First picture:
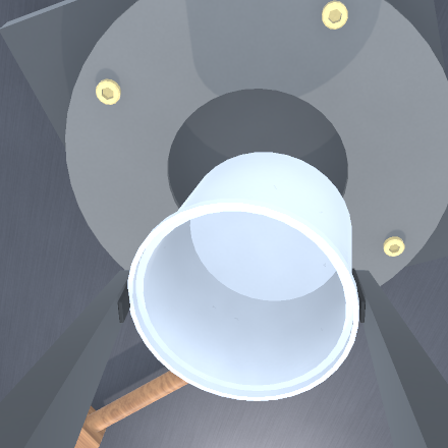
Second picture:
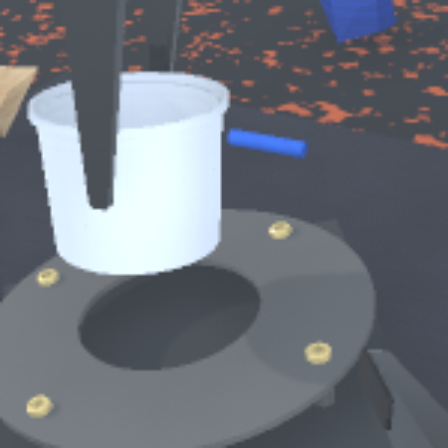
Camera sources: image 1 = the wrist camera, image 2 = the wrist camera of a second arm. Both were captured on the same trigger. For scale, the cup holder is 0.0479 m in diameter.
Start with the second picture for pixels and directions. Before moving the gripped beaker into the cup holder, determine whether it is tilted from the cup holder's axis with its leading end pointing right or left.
left
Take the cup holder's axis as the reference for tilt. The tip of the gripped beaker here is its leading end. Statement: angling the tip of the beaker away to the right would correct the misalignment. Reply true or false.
true
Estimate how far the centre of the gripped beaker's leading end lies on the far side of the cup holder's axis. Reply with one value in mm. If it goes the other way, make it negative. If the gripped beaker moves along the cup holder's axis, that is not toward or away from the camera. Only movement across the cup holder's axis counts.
-2
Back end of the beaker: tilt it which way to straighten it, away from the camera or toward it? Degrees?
Toward the camera, 6°
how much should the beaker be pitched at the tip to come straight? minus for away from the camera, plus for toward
-6°
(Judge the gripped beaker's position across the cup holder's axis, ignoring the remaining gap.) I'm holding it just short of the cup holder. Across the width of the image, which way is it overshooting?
To the left.
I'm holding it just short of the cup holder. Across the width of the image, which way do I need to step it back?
To the right.
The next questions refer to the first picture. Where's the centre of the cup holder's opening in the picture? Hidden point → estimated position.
(257,176)
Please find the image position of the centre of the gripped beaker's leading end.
(268,231)
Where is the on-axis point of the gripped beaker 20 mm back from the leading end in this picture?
(253,274)
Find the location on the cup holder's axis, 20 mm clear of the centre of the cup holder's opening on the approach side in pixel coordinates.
(256,216)
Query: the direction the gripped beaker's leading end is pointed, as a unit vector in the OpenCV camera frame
[0.16, -0.50, 0.85]
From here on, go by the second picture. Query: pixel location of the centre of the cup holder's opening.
(168,310)
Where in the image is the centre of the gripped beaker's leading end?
(138,238)
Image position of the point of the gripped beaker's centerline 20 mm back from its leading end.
(132,159)
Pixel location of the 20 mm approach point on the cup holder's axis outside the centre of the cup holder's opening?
(152,245)
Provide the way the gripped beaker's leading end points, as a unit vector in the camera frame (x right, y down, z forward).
[0.06, 0.86, 0.51]
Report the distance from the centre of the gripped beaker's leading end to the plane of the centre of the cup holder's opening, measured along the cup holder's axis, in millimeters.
24
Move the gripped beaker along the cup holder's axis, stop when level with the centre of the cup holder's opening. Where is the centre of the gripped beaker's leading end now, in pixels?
(157,317)
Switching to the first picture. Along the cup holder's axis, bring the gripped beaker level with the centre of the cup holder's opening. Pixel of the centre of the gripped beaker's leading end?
(268,184)
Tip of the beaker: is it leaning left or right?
Right.
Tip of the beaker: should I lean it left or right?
Left.
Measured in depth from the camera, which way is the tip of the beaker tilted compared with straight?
Away from the camera
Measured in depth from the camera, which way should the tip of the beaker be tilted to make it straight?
Toward the camera
